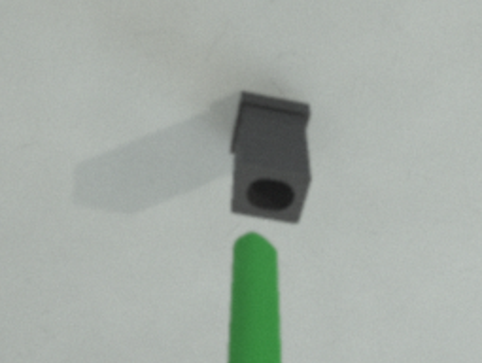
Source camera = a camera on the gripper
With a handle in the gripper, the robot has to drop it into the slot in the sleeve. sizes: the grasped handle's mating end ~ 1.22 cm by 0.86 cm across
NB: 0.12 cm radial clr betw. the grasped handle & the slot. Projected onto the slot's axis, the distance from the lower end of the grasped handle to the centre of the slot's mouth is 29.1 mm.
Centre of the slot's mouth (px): (270, 195)
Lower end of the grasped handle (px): (255, 241)
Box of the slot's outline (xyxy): [246, 178, 294, 211]
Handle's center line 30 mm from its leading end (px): (255, 322)
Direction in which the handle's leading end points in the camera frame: [-0.01, -0.58, 0.81]
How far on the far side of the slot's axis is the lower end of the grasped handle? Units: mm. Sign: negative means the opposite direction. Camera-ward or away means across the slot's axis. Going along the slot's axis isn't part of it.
-4.6
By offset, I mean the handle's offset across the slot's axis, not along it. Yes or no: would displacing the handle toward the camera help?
No
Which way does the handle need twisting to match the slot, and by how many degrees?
Counterclockwise, 26°
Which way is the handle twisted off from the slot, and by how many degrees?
Clockwise, 26°
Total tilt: 0 deg
